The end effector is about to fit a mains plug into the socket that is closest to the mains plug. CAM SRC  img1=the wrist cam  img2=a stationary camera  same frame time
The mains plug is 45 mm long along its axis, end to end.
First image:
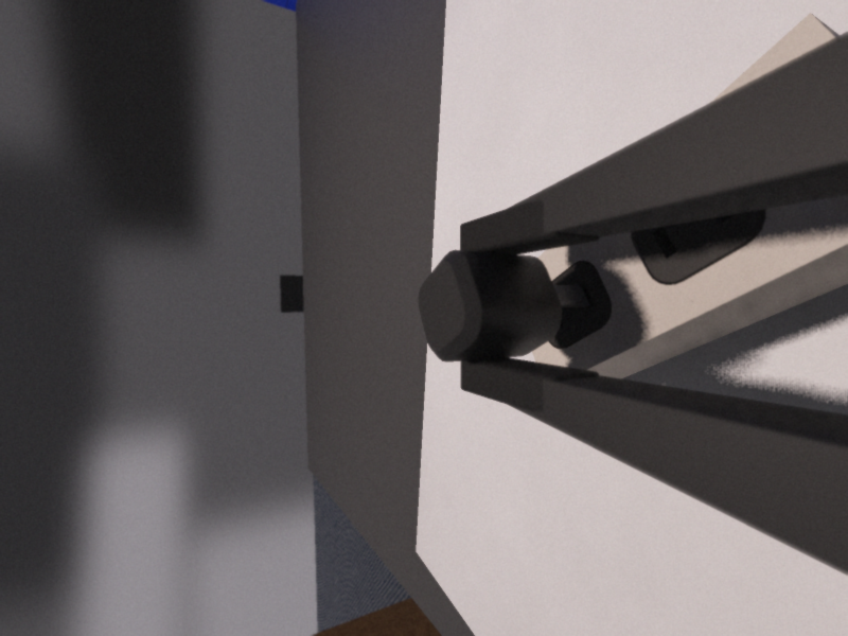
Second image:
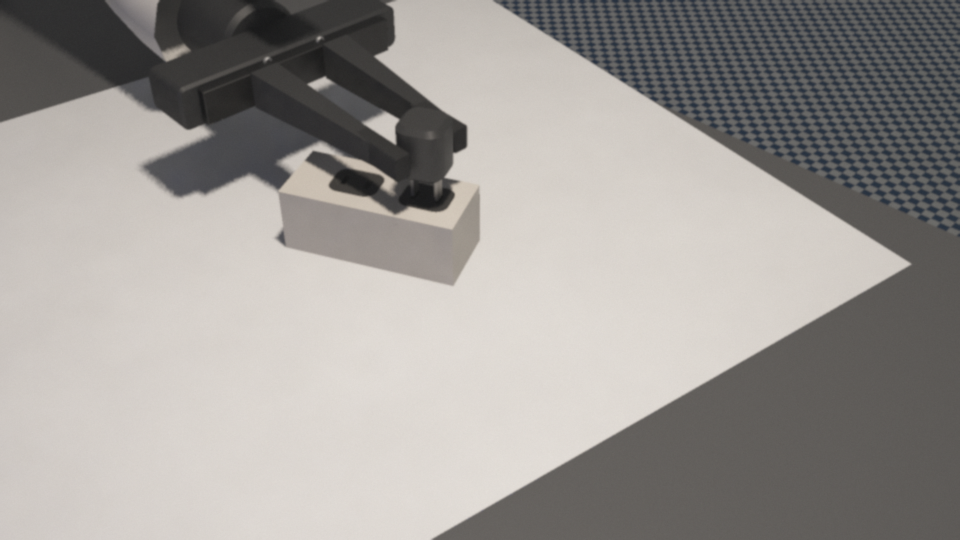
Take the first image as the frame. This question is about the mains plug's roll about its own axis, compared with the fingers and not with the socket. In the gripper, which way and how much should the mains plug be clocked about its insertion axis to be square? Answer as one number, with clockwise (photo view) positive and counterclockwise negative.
28°
